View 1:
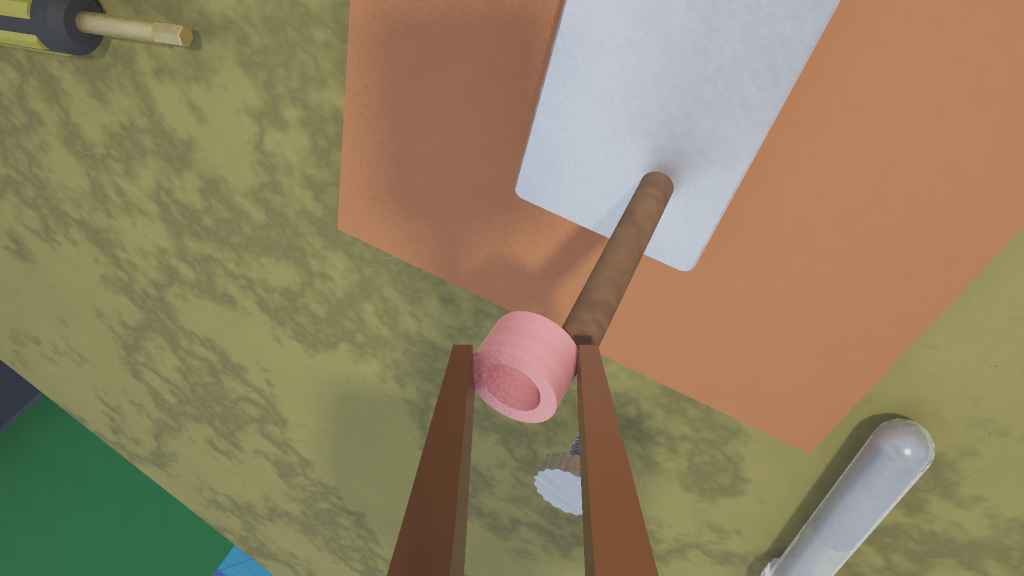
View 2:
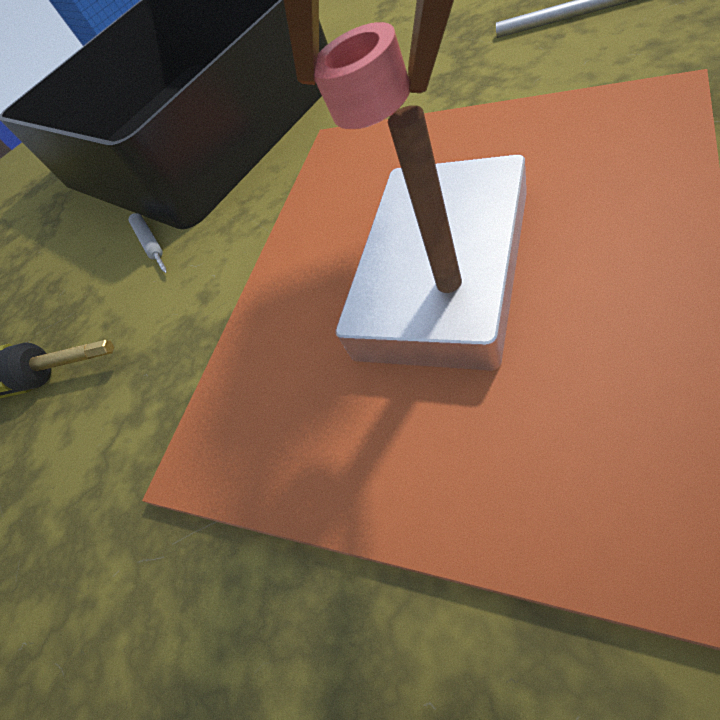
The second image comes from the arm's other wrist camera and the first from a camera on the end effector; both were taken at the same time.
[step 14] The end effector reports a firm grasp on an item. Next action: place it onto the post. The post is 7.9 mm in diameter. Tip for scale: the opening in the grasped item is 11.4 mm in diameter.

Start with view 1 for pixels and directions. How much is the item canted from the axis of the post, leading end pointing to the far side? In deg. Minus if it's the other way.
-1
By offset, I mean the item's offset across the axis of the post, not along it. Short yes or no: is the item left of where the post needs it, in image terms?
Yes
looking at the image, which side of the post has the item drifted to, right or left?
left
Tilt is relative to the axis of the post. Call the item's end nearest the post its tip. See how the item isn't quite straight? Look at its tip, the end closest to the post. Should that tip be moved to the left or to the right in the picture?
Left
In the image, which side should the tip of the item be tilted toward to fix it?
Left
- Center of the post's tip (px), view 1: (577, 342)
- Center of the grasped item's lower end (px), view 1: (537, 346)
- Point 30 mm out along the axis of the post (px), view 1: (513, 467)
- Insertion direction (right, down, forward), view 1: [0.40, -0.63, 0.67]
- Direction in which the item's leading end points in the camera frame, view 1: [0.44, -0.62, 0.65]
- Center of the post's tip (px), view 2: (405, 116)
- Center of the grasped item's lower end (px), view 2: (371, 102)
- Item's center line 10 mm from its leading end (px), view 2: (353, 54)
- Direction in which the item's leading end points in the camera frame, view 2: [0.37, 0.51, 0.78]
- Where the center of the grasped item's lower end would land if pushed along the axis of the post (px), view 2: (377, 122)
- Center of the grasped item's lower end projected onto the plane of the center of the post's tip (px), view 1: (546, 330)
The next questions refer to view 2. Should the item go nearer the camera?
Yes
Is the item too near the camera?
No
